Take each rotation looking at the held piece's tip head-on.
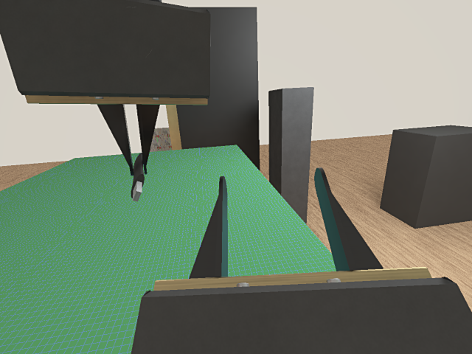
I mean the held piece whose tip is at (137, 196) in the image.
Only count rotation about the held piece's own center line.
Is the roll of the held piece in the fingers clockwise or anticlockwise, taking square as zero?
Clockwise

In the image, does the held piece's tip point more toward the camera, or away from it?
Toward
